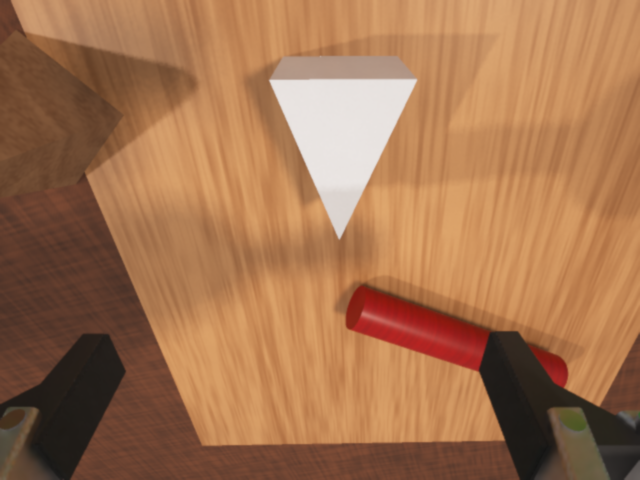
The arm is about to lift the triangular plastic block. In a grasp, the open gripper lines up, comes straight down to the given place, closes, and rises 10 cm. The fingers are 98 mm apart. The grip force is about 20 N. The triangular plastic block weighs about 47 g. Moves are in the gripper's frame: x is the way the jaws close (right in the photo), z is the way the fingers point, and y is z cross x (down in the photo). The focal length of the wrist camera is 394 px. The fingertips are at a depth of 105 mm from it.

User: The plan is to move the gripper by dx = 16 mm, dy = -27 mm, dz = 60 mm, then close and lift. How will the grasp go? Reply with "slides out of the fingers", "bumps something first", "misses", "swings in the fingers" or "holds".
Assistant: holds

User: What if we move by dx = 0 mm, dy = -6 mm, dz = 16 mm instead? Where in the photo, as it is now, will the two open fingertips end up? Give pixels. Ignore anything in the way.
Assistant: [135, 295] and [469, 292]

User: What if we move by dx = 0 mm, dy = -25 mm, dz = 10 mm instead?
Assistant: [105, 255] and [490, 250]

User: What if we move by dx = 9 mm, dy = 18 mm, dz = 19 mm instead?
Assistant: [185, 344] and [481, 342]
